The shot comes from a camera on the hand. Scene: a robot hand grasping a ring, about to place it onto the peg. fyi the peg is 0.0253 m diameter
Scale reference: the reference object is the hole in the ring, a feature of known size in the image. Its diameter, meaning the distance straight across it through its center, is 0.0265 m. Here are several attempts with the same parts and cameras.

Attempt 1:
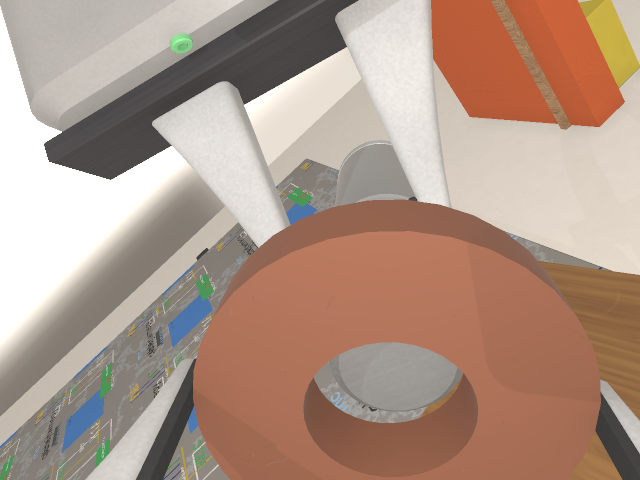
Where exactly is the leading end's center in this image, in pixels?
(386, 364)

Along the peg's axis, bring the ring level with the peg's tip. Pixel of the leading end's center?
(385, 353)

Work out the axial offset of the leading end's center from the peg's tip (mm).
3 mm

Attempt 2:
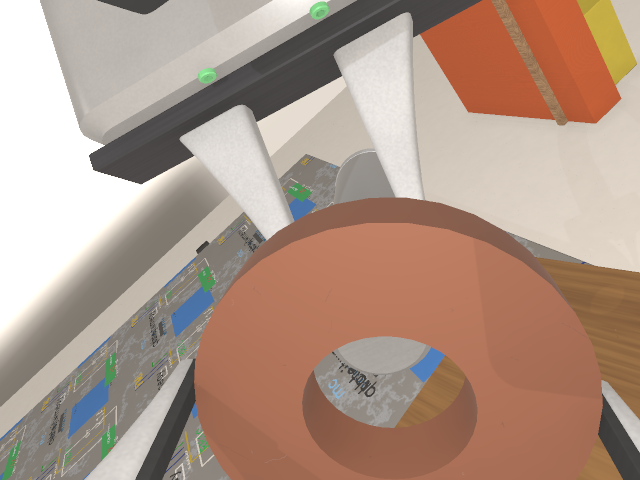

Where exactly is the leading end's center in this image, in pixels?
(388, 366)

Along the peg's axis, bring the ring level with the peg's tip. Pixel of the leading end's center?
(382, 288)

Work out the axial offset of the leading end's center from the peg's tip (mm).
27 mm

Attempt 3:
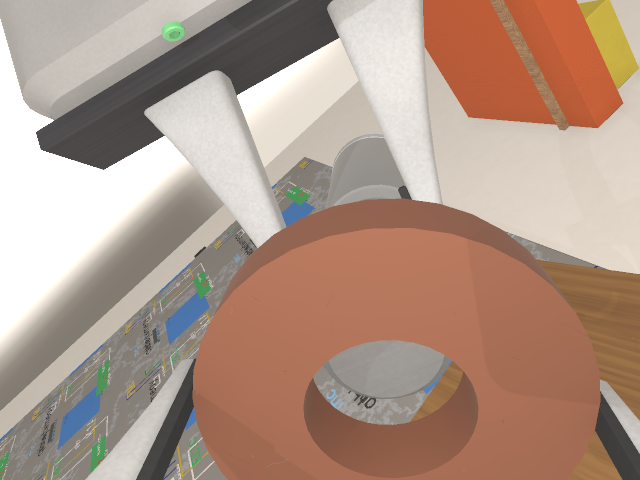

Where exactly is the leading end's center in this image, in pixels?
(386, 365)

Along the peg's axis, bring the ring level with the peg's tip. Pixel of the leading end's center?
(385, 350)

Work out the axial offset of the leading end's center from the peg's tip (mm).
4 mm

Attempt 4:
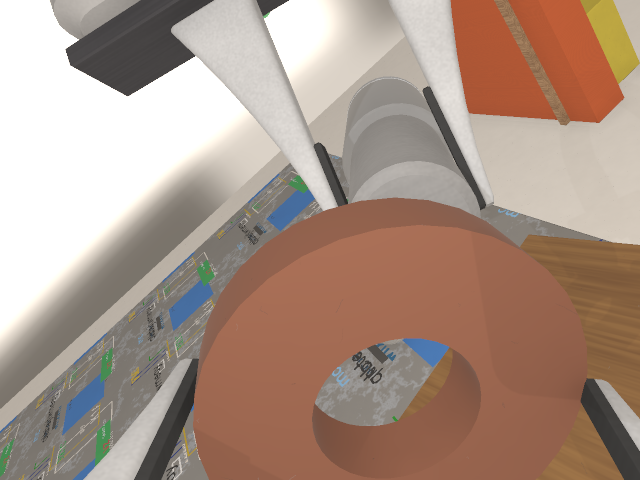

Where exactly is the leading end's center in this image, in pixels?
(379, 365)

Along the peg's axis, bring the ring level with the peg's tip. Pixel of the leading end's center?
(376, 315)

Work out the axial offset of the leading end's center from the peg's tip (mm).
16 mm

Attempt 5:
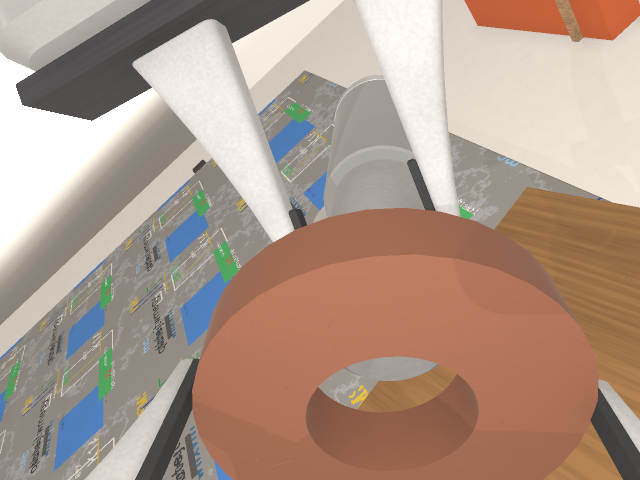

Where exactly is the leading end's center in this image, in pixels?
(384, 361)

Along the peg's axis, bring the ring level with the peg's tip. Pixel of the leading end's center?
(383, 346)

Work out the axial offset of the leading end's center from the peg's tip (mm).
4 mm

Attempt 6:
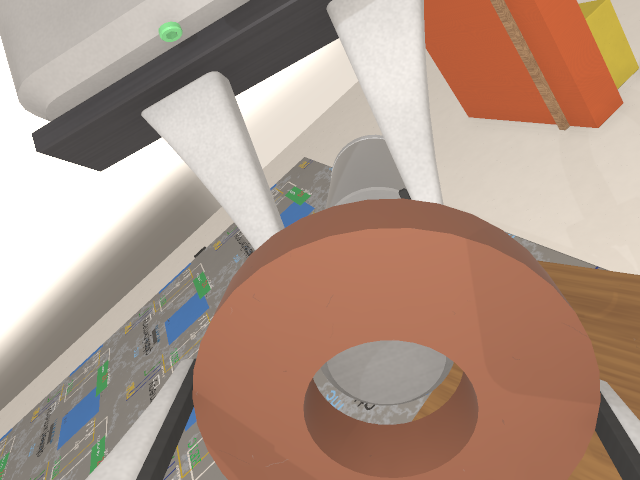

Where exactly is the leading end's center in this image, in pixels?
(386, 365)

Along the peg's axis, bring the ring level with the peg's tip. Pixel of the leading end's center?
(385, 356)

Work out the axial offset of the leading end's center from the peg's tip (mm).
2 mm

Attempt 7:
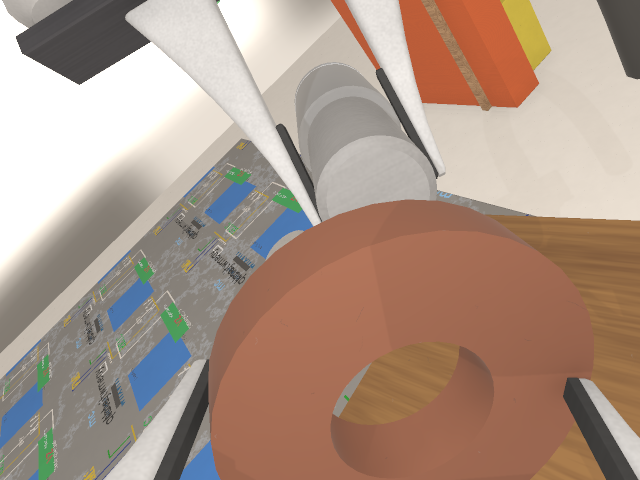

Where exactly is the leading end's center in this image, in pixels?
(388, 365)

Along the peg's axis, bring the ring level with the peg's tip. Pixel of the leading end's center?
(366, 287)

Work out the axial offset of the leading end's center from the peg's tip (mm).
27 mm

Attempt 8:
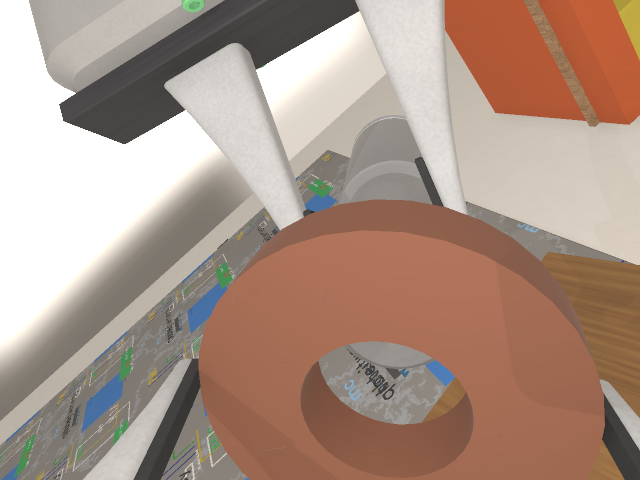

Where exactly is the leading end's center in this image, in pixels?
(392, 364)

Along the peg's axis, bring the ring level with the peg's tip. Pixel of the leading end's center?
(392, 343)

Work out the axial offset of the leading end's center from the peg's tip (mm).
6 mm
